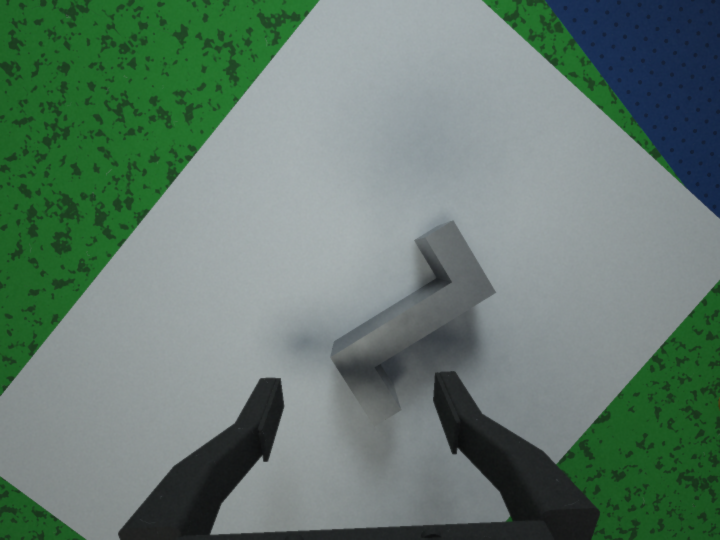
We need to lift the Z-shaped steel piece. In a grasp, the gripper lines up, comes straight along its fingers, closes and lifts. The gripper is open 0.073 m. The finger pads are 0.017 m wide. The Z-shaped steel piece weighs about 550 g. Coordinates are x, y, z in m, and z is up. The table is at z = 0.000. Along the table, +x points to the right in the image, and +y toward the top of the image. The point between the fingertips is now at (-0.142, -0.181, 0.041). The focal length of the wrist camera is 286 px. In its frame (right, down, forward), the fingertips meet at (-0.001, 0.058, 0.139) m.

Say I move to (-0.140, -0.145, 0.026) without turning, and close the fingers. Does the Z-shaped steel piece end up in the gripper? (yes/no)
no

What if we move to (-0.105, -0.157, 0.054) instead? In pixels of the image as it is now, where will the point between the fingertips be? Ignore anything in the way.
(444, 349)

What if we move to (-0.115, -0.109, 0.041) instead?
(417, 239)

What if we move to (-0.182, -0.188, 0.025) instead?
(284, 387)
